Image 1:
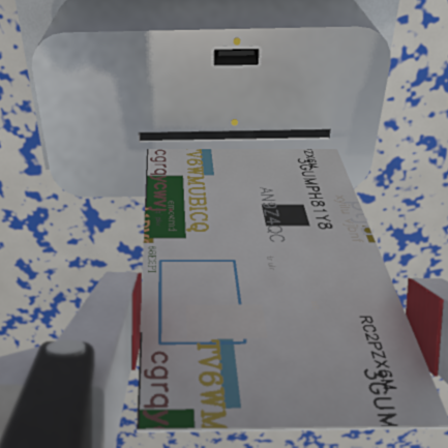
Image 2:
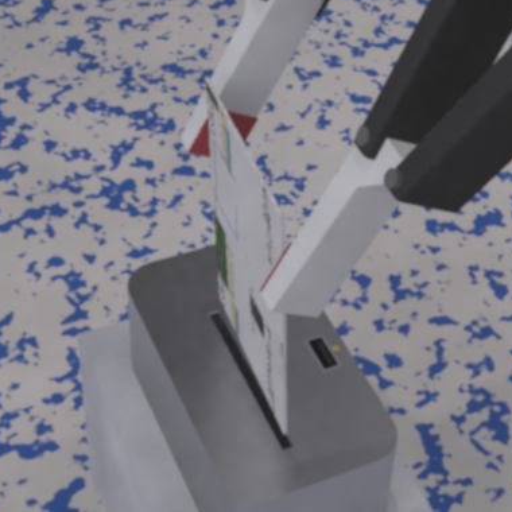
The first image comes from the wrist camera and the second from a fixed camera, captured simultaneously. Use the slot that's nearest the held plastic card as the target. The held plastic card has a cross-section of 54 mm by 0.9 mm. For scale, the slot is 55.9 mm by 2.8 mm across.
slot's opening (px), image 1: (234, 135)
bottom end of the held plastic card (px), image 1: (242, 149)
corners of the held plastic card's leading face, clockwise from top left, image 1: (151, 148), (332, 148), (331, 151), (151, 151)
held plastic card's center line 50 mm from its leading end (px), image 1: (266, 277)
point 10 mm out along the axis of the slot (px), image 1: (236, 152)
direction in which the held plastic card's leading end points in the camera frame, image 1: [-0.02, -0.62, 0.78]
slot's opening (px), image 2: (248, 376)
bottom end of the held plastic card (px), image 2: (251, 362)
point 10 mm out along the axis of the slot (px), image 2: (249, 354)
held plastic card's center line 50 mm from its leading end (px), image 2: (246, 244)
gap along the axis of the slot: 8.3 mm
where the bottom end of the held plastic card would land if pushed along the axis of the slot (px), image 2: (250, 381)
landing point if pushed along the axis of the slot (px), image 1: (240, 135)
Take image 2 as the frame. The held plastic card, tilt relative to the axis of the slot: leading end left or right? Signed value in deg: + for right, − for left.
+3
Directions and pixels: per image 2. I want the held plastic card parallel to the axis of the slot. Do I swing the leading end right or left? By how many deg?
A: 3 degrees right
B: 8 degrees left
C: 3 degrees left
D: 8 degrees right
C
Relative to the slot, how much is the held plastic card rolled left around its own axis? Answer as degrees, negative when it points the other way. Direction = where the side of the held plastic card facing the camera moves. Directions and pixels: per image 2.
+2
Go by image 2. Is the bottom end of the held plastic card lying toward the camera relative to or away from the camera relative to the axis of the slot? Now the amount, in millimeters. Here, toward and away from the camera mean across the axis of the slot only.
toward, 1.7 mm
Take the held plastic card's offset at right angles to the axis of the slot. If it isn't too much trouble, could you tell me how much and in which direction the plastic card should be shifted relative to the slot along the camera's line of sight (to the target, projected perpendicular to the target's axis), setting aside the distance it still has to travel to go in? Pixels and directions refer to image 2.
1.7 mm away from the camera
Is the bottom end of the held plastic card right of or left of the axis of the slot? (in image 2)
right
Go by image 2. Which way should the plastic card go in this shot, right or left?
It should go left.
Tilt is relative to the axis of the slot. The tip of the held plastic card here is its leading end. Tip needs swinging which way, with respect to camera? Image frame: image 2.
Toward the camera.
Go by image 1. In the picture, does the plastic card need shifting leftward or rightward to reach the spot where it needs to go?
It needs shifting leftward.
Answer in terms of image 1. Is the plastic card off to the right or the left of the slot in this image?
The right
